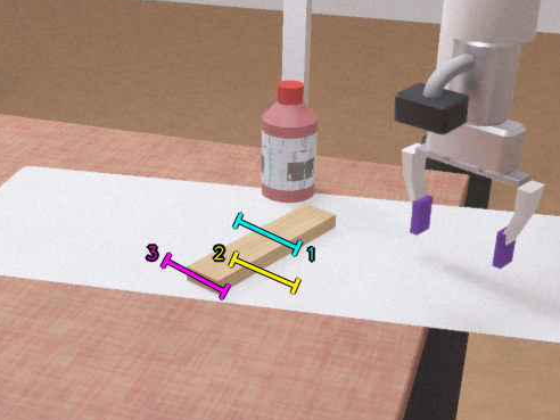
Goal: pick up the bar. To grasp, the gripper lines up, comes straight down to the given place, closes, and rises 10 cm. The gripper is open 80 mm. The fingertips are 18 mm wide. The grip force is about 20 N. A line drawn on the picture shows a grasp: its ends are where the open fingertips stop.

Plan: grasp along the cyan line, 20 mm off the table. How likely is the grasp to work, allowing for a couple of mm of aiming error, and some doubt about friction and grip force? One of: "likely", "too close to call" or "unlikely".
unlikely
